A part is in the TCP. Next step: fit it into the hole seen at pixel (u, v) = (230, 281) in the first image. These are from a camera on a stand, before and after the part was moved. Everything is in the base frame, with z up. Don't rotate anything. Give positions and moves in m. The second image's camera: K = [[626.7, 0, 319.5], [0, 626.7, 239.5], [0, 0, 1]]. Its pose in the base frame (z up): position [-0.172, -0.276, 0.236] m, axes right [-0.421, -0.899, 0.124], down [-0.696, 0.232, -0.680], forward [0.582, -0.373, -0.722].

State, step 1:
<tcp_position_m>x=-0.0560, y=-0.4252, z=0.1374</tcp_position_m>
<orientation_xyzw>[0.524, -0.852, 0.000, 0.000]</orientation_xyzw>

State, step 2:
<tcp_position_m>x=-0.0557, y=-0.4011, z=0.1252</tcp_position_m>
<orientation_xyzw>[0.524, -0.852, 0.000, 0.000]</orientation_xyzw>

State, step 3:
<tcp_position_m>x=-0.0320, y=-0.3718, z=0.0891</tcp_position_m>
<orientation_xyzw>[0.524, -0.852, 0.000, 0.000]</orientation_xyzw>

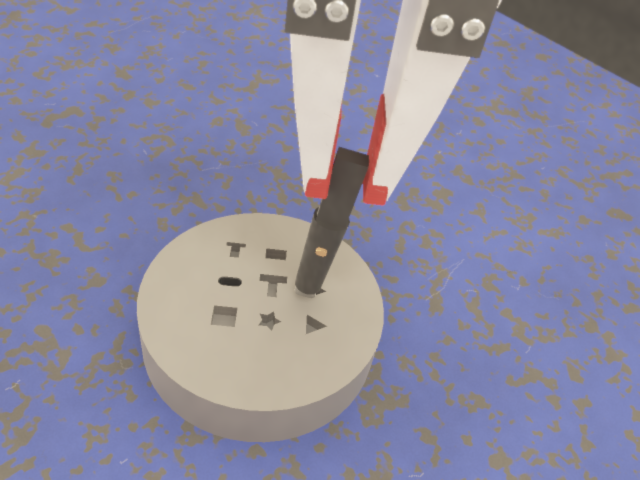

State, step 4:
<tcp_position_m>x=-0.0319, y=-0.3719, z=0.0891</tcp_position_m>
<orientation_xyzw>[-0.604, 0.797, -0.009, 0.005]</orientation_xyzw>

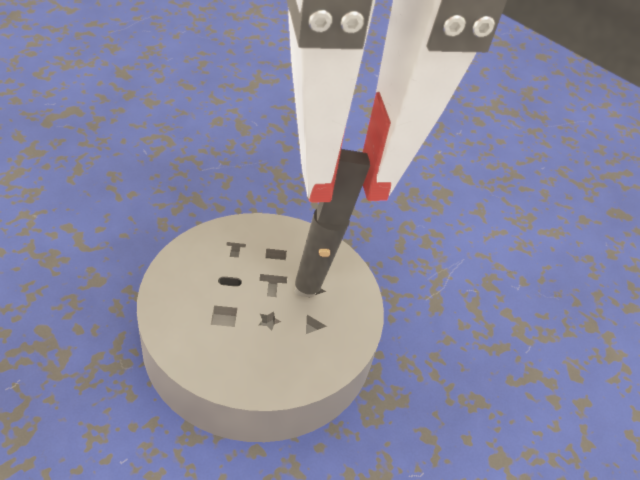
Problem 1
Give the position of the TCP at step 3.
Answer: x=-0.0320, y=-0.3718, z=0.0891
